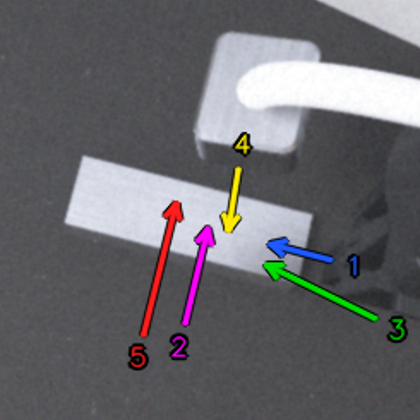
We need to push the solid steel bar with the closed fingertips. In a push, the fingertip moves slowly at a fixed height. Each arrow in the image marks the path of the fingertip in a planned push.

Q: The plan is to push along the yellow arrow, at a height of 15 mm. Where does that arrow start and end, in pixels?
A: From (238, 169) to (228, 229)

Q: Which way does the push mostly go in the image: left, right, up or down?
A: down

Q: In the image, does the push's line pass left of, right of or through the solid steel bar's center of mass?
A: Right of it

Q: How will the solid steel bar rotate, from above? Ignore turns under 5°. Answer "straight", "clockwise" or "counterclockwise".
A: clockwise
